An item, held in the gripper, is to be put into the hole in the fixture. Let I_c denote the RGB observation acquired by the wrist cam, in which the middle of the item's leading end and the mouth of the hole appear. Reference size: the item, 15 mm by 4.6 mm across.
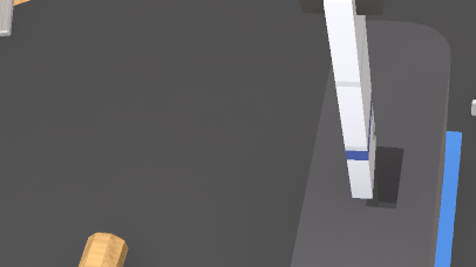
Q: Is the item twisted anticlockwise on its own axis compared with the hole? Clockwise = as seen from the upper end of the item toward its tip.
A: yes

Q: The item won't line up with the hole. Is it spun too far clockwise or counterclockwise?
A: It's spun 4° too far counterclockwise.

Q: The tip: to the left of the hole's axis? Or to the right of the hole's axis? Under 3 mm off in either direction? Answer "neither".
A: left

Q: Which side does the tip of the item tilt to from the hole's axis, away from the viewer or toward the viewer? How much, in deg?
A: away, 7°
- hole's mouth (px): (385,176)
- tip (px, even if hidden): (364,171)
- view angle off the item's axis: 29°
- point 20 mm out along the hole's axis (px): (383,124)
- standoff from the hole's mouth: 1.9 mm
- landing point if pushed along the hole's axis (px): (364,175)
